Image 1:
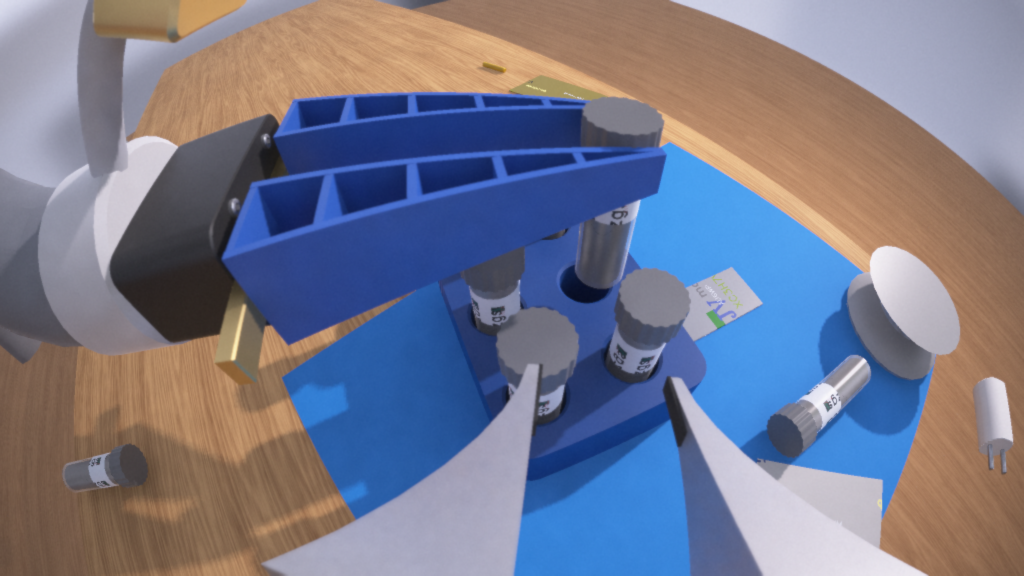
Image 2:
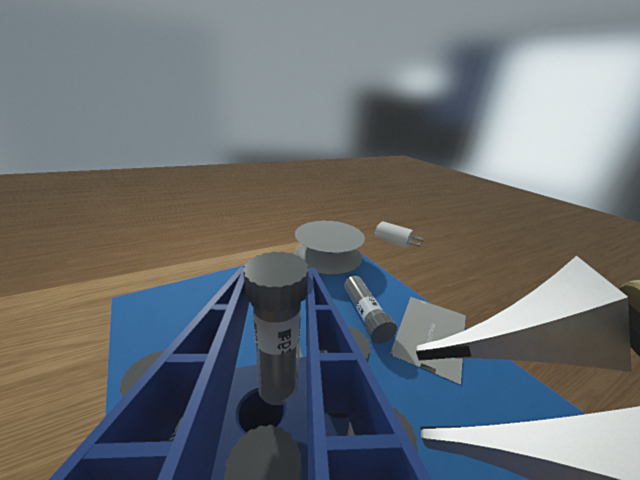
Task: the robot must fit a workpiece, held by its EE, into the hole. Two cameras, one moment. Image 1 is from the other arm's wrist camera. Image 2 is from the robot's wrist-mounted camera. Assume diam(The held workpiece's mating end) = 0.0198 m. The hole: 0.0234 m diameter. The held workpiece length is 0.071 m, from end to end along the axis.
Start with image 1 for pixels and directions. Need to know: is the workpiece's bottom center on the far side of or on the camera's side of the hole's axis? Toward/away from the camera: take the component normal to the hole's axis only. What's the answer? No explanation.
camera's side
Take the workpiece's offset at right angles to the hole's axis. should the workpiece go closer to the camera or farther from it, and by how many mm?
farther from the camera, 7.6 mm
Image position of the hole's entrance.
(585, 280)
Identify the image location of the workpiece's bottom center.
(598, 271)
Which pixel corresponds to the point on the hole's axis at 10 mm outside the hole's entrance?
(587, 266)
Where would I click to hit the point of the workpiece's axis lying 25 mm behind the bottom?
(606, 226)
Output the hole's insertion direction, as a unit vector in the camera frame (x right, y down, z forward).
[0.04, 0.62, 0.78]
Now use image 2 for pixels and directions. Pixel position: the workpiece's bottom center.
(278, 386)
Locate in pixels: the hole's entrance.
(261, 410)
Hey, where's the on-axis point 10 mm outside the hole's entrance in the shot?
(260, 398)
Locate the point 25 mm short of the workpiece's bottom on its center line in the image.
(278, 352)
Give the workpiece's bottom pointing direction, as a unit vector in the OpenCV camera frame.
[-0.06, 0.89, 0.46]
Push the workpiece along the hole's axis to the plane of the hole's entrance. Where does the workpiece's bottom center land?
(278, 406)
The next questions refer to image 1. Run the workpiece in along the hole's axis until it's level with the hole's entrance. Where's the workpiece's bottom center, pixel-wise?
(594, 295)
